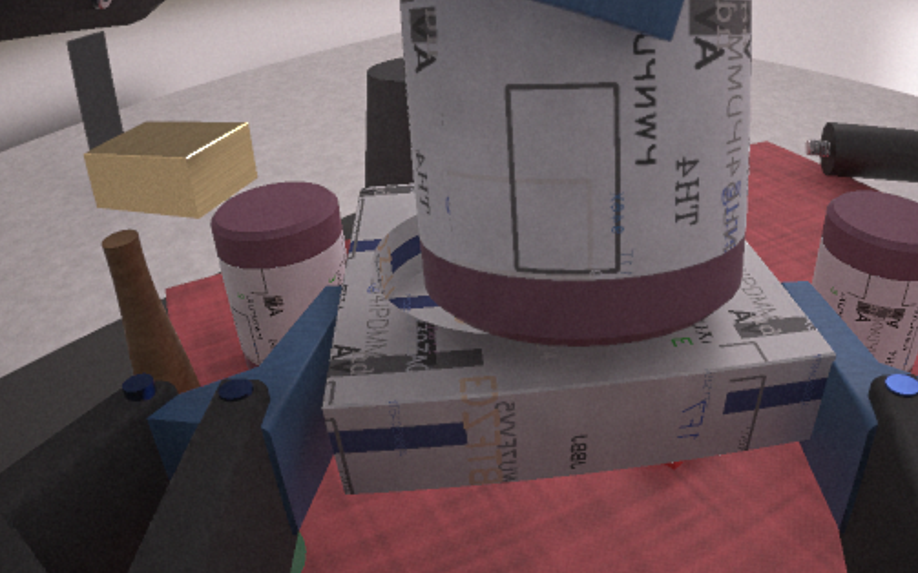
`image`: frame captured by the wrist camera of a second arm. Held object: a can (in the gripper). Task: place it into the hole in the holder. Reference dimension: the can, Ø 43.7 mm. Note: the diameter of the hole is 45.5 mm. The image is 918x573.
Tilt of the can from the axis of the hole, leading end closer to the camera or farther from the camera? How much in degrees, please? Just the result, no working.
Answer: Closer, 9°

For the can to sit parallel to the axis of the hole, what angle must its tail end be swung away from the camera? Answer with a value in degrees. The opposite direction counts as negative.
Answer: -9

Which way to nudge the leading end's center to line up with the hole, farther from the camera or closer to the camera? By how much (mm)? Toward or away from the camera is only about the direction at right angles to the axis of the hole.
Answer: Farther, 15.8 mm

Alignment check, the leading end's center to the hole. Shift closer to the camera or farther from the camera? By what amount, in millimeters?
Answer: Farther, 15.8 mm

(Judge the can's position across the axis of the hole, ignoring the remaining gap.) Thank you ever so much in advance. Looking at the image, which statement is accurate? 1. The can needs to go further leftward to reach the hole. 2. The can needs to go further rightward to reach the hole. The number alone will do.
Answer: 1

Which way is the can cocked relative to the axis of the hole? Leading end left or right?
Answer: Right

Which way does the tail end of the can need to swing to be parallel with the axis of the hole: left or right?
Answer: Right
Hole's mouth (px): [511, 251]
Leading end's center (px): [583, 280]
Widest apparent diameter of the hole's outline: 280 px
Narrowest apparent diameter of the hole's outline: 140 px
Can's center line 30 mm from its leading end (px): [577, 61]
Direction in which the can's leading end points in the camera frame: [0.05, 0.93, 0.36]
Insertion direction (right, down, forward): [0.02, 0.86, 0.51]
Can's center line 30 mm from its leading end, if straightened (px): [588, 67]
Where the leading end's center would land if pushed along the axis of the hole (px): [582, 306]
